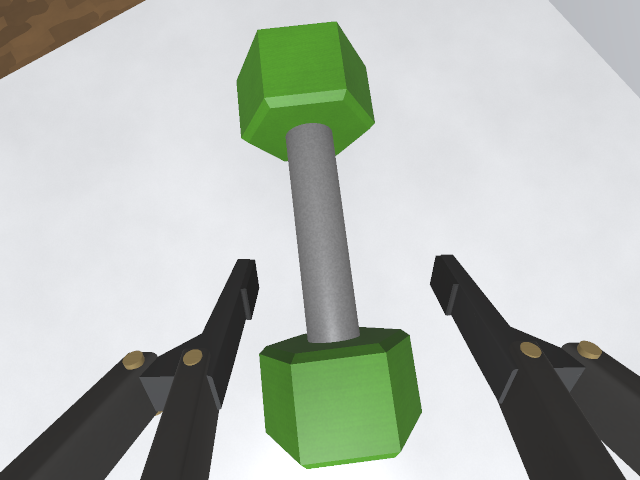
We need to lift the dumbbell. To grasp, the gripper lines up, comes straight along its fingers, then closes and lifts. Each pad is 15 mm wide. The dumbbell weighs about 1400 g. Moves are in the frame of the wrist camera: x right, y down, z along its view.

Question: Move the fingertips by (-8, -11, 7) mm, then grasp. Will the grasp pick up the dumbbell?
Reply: No.

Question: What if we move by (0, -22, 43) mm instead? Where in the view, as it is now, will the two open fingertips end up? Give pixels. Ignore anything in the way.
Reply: (273, 224) and (403, 221)

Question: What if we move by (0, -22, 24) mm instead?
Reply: (267, 223) and (414, 220)
